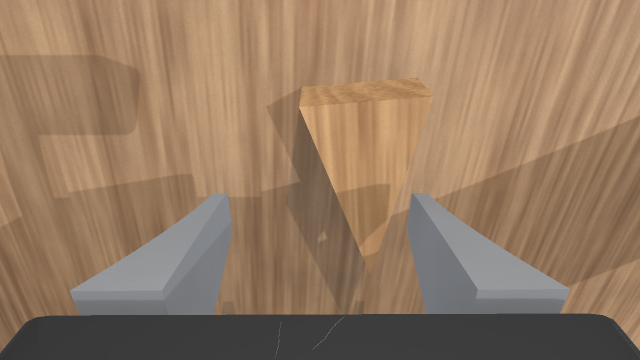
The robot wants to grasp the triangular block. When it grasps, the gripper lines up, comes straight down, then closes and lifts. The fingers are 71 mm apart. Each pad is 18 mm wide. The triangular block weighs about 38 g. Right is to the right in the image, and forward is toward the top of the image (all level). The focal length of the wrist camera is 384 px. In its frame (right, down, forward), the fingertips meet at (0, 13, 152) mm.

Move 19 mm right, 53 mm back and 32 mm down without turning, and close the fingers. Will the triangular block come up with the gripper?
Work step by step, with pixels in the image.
Open fingertips: (288, 261) and (420, 260)
Their height above the table: 13 mm
Way in: clear.
The fingers overlap it by 15 mm from their tips.
Width at the pads: 3 mm
Once gripped, the pads press on it about 15° from head-on.
Weight: about 38 g
Center of mass: (364, 155), 57 mm horizontally from the middle of where it's gripped
The pads can hold that.
Answer: Yes.

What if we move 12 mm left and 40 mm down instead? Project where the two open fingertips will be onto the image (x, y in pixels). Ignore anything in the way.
(220, 166) and (367, 165)

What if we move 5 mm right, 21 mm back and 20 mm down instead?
(254, 225) and (406, 225)

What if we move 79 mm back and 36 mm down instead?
(258, 290) and (381, 289)

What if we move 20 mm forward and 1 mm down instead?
(224, 165) and (414, 164)

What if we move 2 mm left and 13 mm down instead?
(230, 194) and (397, 193)
